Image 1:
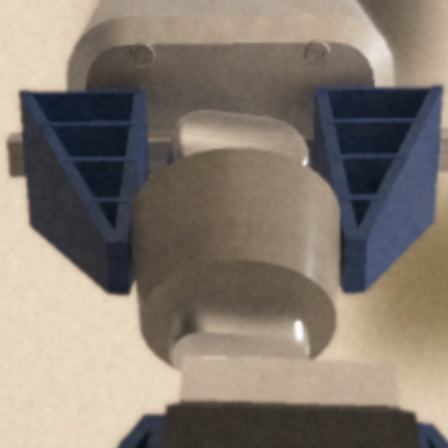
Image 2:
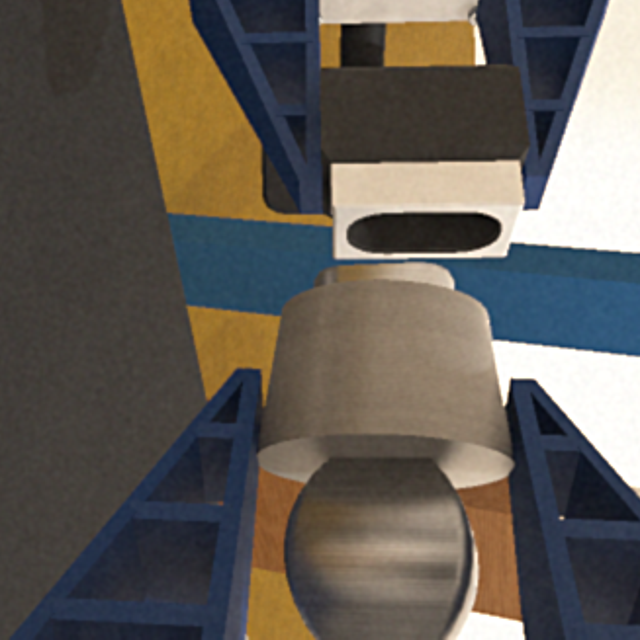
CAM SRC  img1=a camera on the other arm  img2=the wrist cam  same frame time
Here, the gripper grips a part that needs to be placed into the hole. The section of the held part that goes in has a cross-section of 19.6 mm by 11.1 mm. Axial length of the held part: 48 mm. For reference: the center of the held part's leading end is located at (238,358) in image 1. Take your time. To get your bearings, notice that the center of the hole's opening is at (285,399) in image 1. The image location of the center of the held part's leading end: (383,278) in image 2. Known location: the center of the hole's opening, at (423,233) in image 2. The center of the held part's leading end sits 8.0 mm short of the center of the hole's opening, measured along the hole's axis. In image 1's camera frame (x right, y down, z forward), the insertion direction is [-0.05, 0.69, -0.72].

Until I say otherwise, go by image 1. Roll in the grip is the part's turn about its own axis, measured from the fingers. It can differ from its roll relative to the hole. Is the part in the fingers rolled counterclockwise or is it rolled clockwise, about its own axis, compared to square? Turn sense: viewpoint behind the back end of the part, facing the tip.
Counterclockwise

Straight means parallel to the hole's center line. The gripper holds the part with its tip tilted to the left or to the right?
The tip is tilted to the right.

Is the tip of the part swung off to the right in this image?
Yes.

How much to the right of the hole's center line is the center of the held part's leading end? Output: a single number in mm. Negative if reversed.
-6

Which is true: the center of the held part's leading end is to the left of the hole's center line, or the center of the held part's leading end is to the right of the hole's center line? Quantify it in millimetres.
Left, 6 mm

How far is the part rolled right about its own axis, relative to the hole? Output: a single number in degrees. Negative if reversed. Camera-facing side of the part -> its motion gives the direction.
10

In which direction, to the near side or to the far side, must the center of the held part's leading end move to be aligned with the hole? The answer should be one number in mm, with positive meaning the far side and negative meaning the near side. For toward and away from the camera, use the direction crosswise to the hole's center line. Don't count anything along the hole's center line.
-2
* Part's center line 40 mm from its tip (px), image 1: (233,163)
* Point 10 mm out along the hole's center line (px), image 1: (284,338)
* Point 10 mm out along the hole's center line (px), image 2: (428,297)
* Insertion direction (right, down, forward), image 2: [0.00, -0.86, 0.51]
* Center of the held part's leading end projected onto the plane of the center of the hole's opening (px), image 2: (381,227)
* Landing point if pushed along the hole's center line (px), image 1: (237,407)

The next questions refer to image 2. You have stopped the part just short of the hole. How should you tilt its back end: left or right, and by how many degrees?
Right, 3°

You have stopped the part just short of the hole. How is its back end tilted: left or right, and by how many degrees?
Left, 3°
